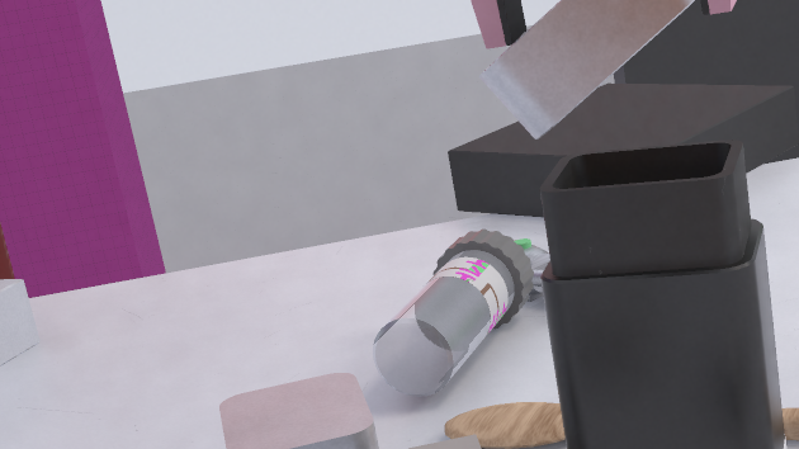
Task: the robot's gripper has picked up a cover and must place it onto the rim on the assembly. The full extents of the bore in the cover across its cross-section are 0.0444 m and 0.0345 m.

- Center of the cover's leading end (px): (622, 58)
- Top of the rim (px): (643, 165)
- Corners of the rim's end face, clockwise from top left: (564, 153), (744, 138), (731, 177), (535, 193)
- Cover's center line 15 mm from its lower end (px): (576, 5)
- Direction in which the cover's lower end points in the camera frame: [0.66, 0.73, 0.18]
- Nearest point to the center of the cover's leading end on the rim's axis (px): (628, 51)
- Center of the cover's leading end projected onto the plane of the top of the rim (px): (637, 173)
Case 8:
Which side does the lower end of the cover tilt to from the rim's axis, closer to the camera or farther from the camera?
Closer
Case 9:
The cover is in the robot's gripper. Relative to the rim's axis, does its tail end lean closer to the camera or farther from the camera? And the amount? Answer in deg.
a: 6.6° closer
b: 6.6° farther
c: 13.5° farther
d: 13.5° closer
b
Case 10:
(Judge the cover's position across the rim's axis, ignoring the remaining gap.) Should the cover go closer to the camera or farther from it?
Farther
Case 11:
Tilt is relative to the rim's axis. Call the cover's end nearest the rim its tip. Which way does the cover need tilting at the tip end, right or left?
Left
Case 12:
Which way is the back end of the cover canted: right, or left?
It's canted left.
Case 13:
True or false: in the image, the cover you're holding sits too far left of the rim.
True
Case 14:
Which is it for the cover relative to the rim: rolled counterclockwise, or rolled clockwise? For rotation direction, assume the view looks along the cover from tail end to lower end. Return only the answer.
Counterclockwise
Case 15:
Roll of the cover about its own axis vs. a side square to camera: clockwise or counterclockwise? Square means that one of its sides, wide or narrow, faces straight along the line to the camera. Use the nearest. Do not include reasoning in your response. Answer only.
Clockwise
